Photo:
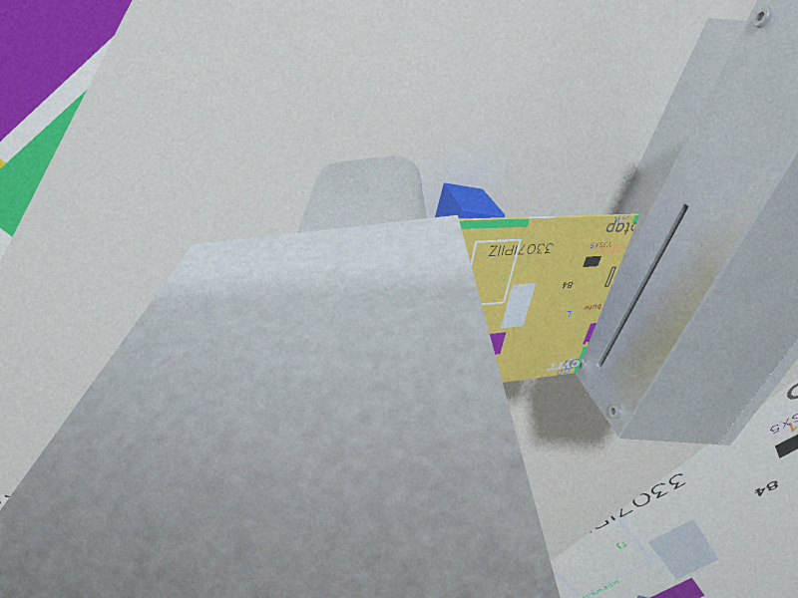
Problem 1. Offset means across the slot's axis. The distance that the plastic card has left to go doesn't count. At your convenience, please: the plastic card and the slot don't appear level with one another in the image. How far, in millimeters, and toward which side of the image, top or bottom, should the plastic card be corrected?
Toward the top, 4 mm
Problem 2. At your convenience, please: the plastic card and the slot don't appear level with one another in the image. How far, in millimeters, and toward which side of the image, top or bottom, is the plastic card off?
Toward the bottom, 4 mm
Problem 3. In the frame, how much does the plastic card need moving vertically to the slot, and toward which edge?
4 mm, toward the top edge
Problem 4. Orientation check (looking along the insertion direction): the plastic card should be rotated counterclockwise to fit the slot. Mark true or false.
True
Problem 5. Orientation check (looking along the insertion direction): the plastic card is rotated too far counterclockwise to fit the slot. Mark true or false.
False
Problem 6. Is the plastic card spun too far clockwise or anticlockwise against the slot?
clockwise
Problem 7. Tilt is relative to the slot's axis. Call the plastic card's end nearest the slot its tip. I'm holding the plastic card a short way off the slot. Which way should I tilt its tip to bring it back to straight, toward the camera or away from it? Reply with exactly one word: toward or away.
toward
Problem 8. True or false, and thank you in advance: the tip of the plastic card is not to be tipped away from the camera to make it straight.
True
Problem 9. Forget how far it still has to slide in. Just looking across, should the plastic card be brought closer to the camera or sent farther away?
farther away
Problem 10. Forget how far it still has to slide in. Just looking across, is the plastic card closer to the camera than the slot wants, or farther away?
closer
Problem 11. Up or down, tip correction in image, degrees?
Down 11°
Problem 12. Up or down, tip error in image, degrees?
Up 11°
